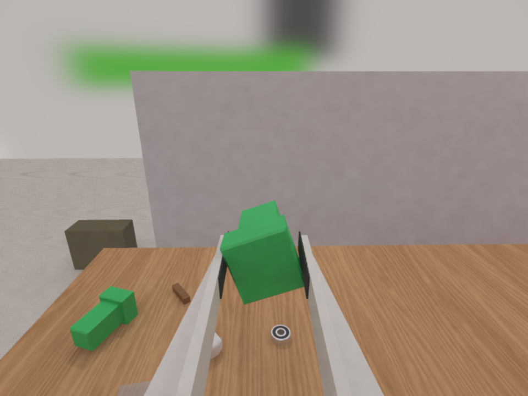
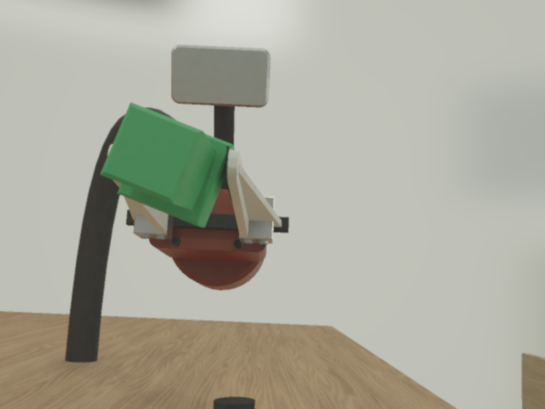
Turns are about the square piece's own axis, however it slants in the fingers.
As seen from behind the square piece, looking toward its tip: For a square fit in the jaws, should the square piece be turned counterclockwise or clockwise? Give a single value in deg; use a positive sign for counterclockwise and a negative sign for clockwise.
-19
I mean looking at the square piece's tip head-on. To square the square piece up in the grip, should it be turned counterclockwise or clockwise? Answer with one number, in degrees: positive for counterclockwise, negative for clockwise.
19
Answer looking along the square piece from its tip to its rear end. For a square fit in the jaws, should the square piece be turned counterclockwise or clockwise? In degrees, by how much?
Counterclockwise, 19°
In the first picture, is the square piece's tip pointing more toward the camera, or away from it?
Away
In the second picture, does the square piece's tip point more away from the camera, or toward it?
Toward
